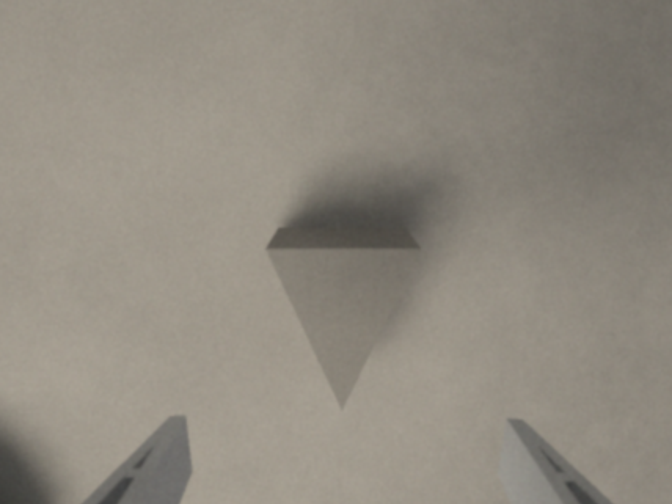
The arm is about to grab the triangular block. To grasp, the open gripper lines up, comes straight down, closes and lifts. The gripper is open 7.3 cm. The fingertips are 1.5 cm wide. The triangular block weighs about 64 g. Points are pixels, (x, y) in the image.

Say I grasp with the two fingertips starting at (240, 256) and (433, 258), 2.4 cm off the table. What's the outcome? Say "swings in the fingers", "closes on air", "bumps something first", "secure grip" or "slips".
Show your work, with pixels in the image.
Way in: clear.
The fingers overlap it by 2.0 cm from their tips.
Width at the pads: 5.2 cm
Once gripped, the pads press on it head-on.
Weight: about 64 g
Center of mass: (342, 291), 1.7 cm horizontally from the middle of where it's gripped
The pads can hold that.
Answer: secure grip
